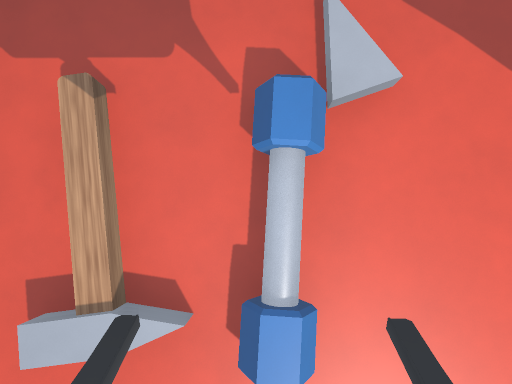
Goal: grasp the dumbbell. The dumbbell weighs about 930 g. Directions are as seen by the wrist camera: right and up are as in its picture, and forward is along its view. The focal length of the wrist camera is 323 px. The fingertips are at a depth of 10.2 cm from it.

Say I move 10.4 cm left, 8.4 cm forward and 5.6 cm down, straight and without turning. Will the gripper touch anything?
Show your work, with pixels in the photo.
Path of the gripper's tip: (262, 321) to (77, 360)
Height above the table: 13.3 cm to 4.7 cm
Nothing is in the way.
Answer: No
